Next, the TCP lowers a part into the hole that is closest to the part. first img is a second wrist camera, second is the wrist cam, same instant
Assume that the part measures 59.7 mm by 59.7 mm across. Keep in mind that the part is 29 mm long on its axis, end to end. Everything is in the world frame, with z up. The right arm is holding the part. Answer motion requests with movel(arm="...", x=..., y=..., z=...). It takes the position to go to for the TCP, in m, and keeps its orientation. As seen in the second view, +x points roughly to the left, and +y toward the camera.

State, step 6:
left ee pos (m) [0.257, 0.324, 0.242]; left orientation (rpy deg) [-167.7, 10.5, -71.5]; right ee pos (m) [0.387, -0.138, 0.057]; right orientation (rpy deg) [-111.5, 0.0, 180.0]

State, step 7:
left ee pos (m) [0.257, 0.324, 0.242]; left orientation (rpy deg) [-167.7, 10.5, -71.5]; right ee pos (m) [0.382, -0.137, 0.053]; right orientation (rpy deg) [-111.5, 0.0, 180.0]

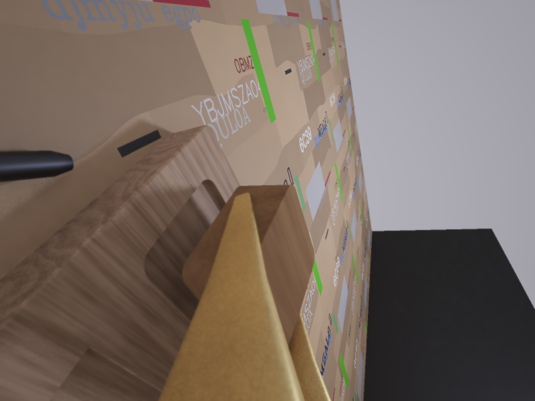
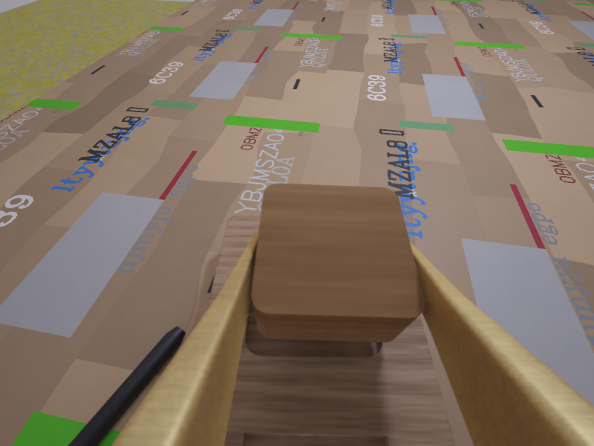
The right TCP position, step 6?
[0.387, -0.138, 0.057]
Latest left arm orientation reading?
[-167.7, 10.5, -71.5]
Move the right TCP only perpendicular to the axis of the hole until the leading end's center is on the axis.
movel(arm="right", x=0.388, y=-0.136, z=0.053)
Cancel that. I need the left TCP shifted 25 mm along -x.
movel(arm="left", x=0.232, y=0.324, z=0.242)
